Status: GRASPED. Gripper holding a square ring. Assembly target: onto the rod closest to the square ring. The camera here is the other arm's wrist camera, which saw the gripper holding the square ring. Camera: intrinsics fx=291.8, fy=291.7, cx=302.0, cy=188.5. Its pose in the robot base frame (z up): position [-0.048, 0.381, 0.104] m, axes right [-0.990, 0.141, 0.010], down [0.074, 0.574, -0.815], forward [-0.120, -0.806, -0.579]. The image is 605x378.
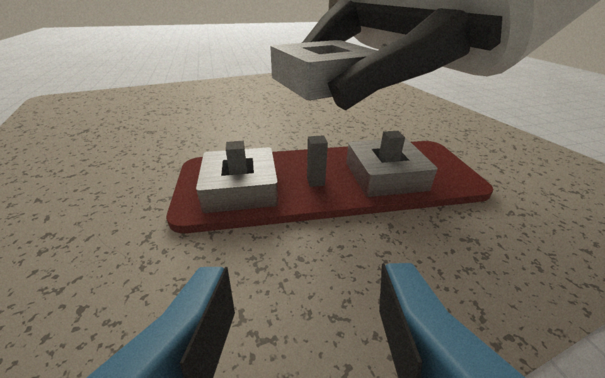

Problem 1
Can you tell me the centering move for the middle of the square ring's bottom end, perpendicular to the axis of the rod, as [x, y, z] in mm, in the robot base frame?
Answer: [2.0, -1.1, 0.0]
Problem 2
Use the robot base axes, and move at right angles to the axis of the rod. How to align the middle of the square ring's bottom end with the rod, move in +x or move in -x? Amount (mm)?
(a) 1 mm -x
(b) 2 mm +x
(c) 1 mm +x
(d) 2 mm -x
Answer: b
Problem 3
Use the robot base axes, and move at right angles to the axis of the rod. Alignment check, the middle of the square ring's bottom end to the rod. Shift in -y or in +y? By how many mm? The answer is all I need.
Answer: 1 mm -y
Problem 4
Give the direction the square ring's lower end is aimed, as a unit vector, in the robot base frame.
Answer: [0.00, 0.00, -1.00]
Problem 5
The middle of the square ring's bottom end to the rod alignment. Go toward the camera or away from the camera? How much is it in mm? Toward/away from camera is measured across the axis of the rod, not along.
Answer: 1 mm away
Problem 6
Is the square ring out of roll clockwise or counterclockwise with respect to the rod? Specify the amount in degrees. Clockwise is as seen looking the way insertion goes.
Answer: 17° counterclockwise
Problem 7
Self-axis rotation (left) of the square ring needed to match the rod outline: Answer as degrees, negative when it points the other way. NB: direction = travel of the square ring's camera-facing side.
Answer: 17
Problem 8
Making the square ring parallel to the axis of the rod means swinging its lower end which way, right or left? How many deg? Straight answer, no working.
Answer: 0°
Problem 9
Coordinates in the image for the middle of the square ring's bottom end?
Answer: (324, 82)
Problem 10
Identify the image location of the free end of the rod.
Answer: (317, 139)
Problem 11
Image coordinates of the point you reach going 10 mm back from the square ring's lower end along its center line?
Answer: (325, 61)
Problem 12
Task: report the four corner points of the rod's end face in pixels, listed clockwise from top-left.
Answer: (307, 136), (323, 135), (327, 142), (310, 143)
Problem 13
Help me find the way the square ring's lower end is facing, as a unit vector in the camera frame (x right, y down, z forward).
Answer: [-0.01, 0.82, 0.58]
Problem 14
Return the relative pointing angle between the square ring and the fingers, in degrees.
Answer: 63
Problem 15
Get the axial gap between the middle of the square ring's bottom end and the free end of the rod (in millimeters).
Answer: 31
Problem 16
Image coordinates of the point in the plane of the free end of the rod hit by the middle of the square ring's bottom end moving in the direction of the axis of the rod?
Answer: (321, 140)
